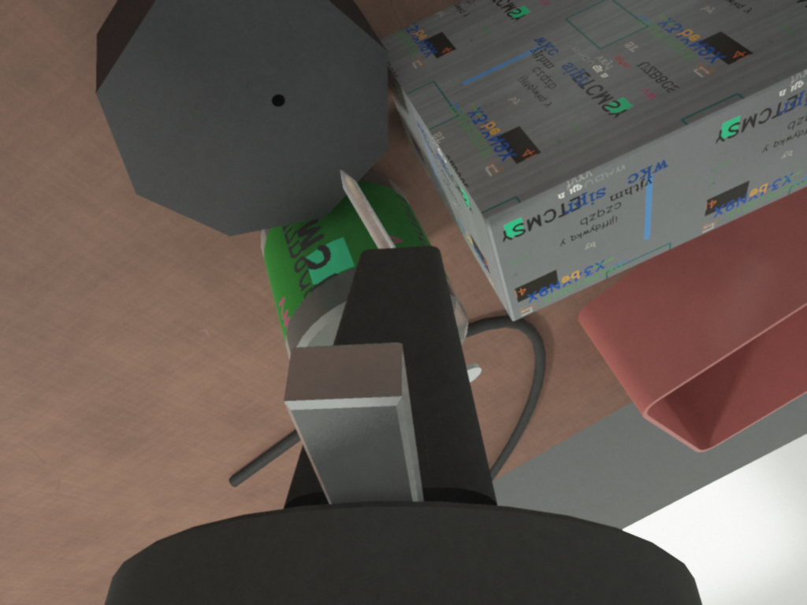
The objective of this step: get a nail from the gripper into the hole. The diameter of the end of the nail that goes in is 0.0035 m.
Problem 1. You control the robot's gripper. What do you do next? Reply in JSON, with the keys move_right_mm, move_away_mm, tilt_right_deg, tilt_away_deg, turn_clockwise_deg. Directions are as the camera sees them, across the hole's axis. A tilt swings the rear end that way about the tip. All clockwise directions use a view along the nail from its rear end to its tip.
{"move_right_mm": -8.4, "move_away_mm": -2.8, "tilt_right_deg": -6, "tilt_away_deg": -11, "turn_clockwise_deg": 0}
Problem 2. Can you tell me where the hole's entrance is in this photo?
[278, 100]
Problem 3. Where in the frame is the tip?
[341, 170]
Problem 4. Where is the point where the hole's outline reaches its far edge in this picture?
[280, 106]
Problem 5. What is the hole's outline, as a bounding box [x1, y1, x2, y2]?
[271, 94, 285, 106]
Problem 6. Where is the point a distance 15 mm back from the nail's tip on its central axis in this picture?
[366, 213]
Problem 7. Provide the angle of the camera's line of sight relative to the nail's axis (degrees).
49.3
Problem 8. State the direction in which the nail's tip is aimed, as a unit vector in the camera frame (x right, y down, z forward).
[-0.44, -0.77, 0.46]
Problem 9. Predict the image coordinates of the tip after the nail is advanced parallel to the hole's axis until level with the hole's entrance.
[310, 98]
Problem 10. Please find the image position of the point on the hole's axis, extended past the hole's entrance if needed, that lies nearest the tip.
[305, 174]
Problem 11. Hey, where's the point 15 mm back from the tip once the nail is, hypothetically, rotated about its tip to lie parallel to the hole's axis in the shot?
[357, 208]
